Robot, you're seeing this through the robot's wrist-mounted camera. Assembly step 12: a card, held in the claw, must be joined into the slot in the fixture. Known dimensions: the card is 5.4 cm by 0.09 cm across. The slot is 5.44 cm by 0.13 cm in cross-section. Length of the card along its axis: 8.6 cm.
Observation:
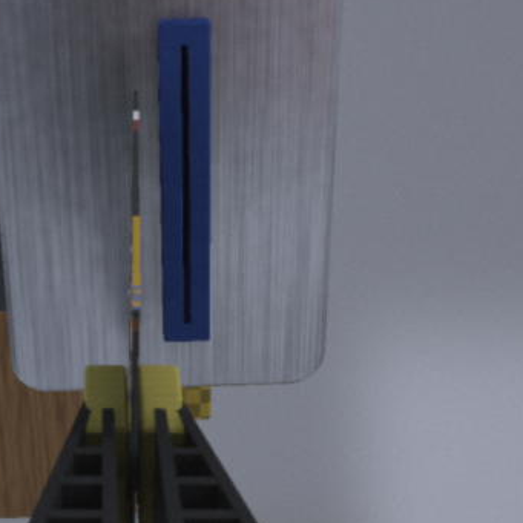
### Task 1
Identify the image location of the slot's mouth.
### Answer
(185, 192)

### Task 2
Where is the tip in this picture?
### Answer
(133, 231)

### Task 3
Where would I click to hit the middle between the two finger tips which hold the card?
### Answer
(130, 415)

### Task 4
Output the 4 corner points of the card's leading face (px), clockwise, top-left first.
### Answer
(133, 98), (138, 98), (133, 351), (128, 351)

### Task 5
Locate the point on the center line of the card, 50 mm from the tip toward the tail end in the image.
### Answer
(132, 362)

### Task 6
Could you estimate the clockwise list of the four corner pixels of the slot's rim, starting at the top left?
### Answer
(180, 51), (188, 50), (190, 319), (183, 319)

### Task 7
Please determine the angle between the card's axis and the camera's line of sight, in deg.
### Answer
23°

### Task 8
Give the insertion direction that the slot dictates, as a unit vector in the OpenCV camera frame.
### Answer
[0.01, -0.45, 0.89]

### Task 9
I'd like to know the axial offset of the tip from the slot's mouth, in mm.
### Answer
2 mm

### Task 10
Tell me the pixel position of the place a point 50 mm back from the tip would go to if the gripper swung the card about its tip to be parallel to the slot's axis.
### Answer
(137, 349)

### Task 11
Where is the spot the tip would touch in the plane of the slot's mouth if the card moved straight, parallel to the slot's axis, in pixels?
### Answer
(132, 227)

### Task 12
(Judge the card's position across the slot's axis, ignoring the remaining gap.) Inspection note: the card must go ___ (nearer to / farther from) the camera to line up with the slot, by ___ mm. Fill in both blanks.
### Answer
Nearer to, 6 mm

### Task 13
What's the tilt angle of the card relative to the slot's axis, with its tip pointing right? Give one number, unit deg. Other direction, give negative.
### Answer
1

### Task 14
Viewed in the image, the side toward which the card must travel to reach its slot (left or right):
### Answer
Right

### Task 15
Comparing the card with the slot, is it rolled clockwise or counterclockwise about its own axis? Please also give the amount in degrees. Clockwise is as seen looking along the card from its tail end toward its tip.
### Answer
Clockwise, 3°

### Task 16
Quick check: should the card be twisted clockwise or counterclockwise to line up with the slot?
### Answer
counterclockwise

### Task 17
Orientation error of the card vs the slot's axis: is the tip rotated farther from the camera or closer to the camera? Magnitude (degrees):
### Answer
Closer, 2°

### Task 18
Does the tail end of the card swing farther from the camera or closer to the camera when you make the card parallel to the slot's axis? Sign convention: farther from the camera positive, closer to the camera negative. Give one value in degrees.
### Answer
-2
